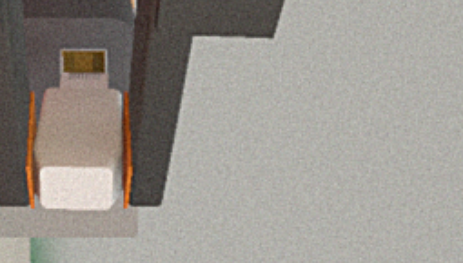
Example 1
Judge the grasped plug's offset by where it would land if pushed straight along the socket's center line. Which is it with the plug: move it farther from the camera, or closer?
Move it farther from the camera, 1.1 mm.

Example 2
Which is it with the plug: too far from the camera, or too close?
Too close to the camera, 1.1 mm.

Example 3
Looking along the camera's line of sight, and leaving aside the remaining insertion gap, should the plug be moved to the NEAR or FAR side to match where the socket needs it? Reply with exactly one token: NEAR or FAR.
FAR

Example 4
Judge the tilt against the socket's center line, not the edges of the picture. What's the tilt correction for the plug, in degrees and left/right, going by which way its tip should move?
2° left
